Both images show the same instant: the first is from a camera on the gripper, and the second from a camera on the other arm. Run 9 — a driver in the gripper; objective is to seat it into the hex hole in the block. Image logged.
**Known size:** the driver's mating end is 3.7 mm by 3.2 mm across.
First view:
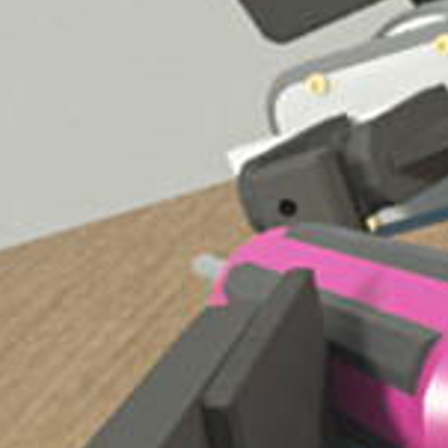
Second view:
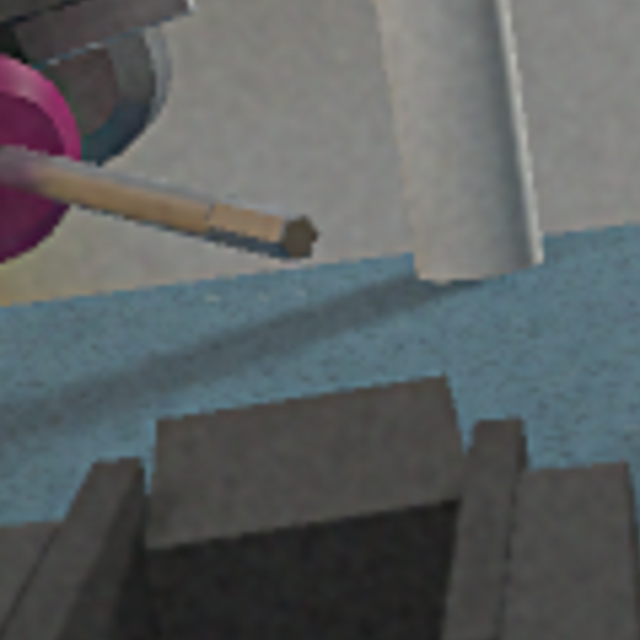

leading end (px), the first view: [203, 265]
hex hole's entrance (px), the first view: [287, 208]
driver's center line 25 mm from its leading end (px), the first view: [241, 281]
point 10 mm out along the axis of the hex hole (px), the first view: [272, 219]
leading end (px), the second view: [299, 238]
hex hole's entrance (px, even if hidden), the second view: [356, 523]
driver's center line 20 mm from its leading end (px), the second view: [162, 204]
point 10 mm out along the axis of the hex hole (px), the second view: [348, 452]
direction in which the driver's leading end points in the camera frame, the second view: [0.65, 0.16, -0.74]
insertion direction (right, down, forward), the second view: [0.16, 0.32, -0.93]
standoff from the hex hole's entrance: 50 mm
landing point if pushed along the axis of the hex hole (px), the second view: [319, 512]
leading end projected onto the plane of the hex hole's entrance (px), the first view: [294, 201]

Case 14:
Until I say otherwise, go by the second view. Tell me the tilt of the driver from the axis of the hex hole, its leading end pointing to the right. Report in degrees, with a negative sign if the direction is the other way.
31

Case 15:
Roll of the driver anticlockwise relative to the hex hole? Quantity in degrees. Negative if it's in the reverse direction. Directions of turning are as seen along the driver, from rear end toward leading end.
6

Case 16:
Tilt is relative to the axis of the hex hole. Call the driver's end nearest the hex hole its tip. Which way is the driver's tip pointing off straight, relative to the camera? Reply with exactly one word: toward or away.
toward

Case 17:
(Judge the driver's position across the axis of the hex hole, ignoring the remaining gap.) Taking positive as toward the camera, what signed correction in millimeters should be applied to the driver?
-1 mm

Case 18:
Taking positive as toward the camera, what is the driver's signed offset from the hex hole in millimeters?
+1 mm

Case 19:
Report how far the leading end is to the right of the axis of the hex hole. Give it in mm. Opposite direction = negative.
-2

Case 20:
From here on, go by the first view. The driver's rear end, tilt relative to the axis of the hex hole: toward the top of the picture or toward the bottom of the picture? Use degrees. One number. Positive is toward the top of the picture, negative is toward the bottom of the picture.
7

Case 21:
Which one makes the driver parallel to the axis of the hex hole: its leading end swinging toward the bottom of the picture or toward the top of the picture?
up

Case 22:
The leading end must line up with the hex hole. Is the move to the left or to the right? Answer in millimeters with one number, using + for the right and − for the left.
-1
